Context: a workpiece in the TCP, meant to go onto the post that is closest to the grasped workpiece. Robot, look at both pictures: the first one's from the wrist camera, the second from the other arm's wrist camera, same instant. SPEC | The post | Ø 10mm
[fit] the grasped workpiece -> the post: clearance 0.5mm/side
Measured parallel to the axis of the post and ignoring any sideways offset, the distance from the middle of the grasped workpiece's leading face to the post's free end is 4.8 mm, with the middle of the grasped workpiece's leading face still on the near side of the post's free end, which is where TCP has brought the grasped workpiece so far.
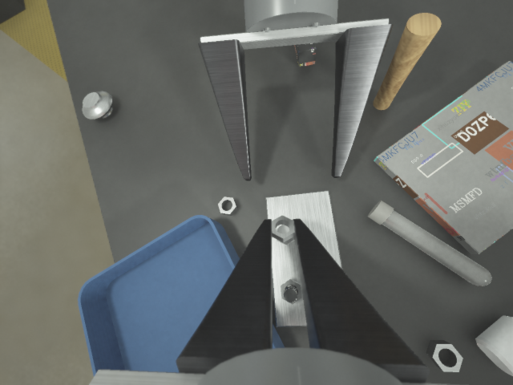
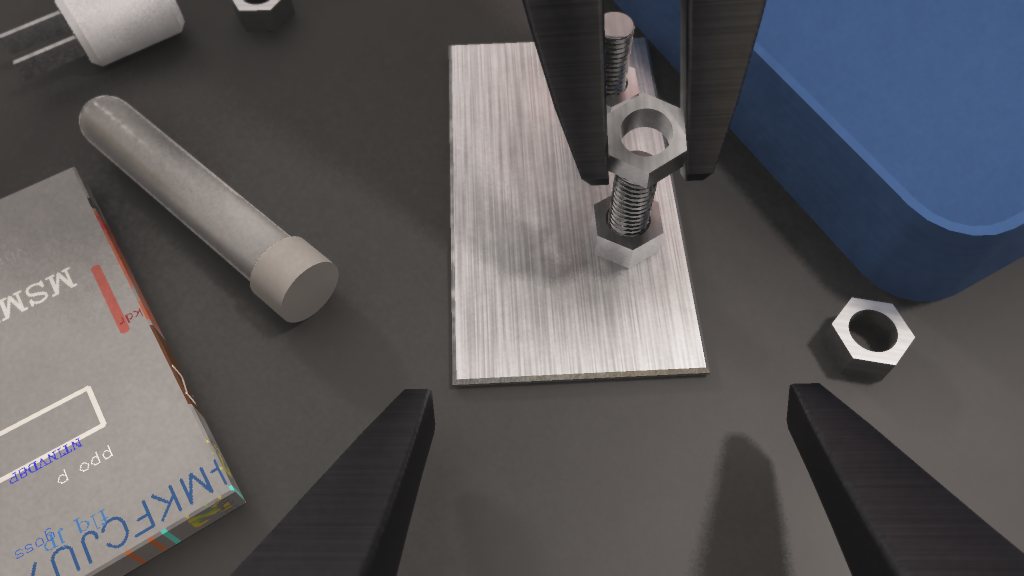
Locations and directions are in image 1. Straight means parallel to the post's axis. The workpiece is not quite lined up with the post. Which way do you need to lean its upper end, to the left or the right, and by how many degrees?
To the left, 5°
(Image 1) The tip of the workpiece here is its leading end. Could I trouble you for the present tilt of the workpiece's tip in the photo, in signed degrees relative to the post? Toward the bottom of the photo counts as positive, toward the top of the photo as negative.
+15°
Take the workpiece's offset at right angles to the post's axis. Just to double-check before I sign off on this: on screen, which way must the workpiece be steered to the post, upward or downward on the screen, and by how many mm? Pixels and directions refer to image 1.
Upward, 1 mm
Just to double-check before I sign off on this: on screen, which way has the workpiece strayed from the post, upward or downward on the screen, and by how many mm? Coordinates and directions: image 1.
Downward, 1 mm
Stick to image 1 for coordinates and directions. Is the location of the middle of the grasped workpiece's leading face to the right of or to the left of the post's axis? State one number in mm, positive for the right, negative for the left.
-1
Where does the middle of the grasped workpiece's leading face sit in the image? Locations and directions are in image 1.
(282, 231)
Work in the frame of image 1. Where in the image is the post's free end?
(283, 231)
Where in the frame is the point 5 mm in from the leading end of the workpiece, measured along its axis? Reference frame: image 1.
(282, 228)
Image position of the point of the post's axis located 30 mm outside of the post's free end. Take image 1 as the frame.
(281, 225)
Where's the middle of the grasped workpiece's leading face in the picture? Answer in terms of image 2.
(644, 149)
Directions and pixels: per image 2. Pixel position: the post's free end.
(638, 166)
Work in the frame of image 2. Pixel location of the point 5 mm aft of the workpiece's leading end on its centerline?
(645, 139)
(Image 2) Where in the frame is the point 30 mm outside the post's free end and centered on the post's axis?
(657, 65)
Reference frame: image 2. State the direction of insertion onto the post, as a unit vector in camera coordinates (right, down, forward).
[0.01, 0.51, 0.86]
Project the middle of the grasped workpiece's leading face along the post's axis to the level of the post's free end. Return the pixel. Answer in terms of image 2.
(641, 164)
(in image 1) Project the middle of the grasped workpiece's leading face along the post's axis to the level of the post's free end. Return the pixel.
(283, 231)
